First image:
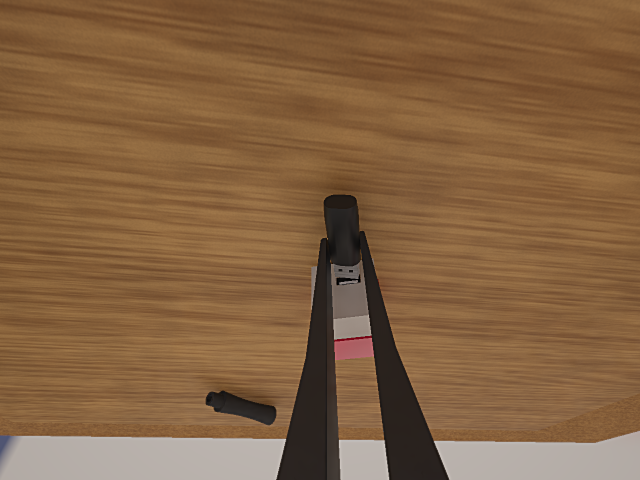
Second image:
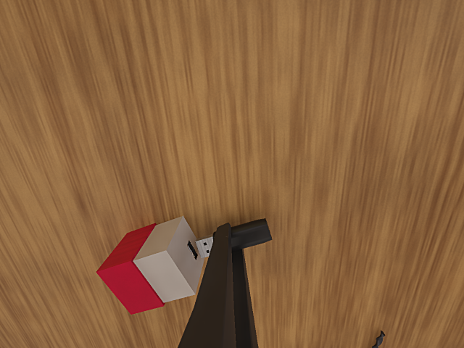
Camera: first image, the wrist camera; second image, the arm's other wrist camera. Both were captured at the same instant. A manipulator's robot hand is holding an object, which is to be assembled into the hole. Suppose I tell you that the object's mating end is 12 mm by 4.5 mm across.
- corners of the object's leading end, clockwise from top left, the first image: (336,270), (359,272), (358,279), (334,277)
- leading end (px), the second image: (198,248)
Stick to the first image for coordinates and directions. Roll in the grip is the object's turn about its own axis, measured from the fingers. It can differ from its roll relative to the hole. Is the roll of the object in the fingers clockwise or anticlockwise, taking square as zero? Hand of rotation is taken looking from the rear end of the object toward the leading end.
clockwise
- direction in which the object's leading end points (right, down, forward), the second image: [-0.95, 0.30, 0.12]
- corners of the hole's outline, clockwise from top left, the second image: (189,240), (197,254), (196,260), (187,245)
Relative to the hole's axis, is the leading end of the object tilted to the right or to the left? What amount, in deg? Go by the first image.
left, 5.3 degrees
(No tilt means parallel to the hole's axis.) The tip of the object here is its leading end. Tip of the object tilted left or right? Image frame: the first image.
Left
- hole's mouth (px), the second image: (192,250)
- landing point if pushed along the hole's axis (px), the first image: (348,279)
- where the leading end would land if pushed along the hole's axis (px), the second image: (192,250)
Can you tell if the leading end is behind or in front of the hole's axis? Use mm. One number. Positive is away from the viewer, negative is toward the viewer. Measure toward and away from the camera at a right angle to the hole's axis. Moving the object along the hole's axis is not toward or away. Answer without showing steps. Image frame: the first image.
0
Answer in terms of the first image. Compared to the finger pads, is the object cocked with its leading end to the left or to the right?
left
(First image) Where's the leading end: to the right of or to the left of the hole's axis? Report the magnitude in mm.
0 mm
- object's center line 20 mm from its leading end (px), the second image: (228,240)
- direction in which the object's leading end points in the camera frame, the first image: [0.12, 0.72, 0.68]
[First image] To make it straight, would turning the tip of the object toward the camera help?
No
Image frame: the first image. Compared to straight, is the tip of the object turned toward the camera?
Yes
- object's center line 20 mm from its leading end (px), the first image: (344,247)
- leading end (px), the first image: (347,274)
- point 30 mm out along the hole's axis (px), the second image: (235,237)
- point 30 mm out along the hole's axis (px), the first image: (338,242)
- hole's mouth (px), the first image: (348,280)
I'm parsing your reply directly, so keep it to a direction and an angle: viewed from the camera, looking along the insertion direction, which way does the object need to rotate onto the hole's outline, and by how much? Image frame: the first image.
counterclockwise 13.0°
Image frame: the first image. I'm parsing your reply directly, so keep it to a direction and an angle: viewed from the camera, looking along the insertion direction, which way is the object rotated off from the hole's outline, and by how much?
clockwise 13.0°
